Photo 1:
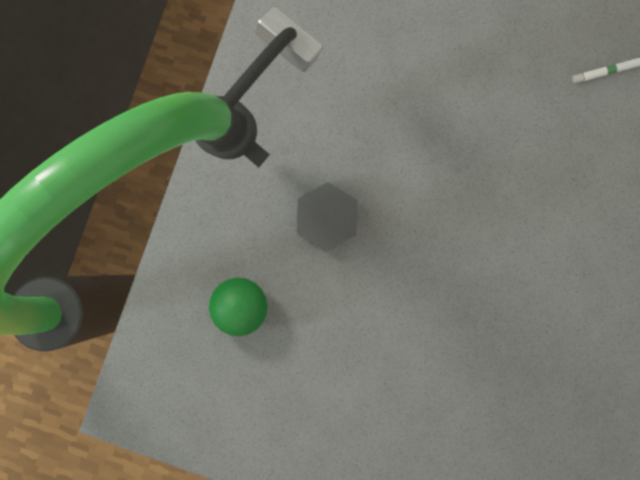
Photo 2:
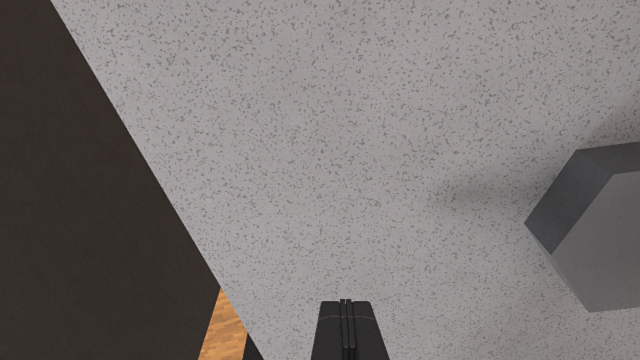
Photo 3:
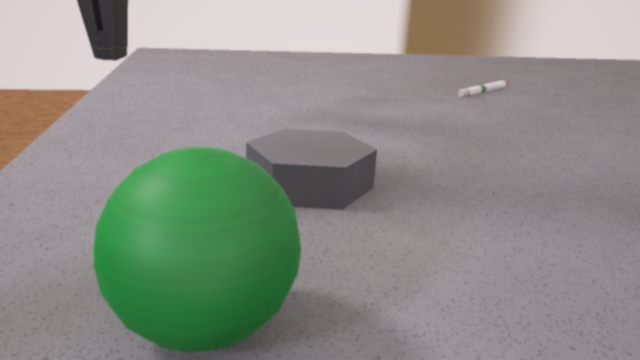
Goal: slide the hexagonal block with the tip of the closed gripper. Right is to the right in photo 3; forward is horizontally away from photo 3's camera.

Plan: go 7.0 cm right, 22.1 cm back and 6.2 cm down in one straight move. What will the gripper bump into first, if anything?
The ball
